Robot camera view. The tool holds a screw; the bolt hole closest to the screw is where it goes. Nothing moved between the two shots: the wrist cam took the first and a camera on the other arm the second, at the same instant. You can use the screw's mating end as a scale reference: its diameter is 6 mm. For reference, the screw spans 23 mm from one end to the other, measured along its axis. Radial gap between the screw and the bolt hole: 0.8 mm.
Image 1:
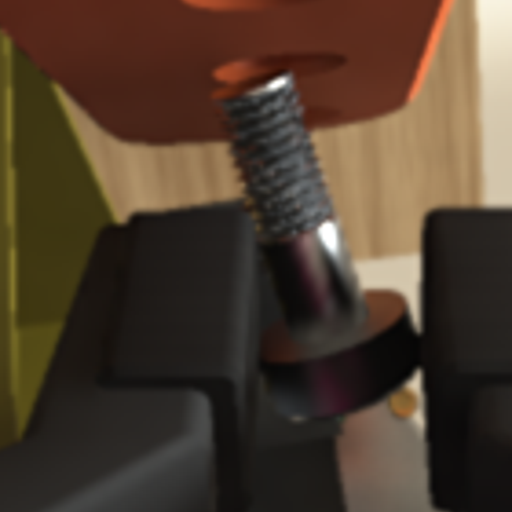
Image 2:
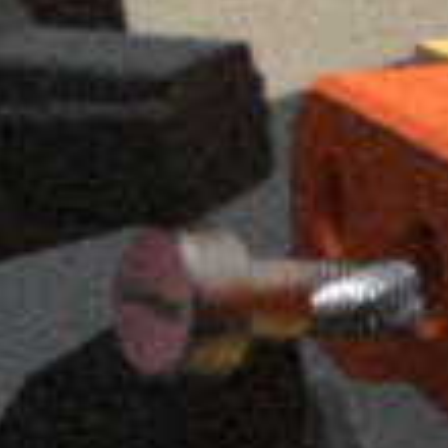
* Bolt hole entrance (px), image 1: [280, 67]
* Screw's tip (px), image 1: [250, 83]
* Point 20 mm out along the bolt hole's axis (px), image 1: [314, 360]
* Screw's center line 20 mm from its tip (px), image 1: [338, 351]
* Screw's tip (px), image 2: [398, 298]
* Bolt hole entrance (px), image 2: [422, 277]
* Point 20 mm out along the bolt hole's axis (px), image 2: [164, 303]
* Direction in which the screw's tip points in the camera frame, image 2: [0.85, 0.01, 0.53]
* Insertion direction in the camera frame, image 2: [0.98, -0.09, 0.17]
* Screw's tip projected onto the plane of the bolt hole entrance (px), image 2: [413, 296]
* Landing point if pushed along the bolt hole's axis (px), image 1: [248, 66]
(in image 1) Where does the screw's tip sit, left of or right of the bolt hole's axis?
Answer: Left
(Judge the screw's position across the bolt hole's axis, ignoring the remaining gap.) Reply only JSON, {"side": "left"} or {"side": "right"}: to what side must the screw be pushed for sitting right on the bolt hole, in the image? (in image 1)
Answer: {"side": "right"}
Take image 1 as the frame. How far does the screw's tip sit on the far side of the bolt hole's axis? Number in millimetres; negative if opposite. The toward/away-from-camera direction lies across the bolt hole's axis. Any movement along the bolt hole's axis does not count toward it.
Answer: -1.9
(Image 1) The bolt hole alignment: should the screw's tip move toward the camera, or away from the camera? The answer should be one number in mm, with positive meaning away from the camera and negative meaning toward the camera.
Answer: 1.9
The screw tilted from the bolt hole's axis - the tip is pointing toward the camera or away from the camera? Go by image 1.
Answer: Toward
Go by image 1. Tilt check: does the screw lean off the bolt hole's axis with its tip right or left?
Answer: Left
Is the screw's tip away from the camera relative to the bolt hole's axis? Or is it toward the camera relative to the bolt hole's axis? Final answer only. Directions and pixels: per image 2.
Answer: Away
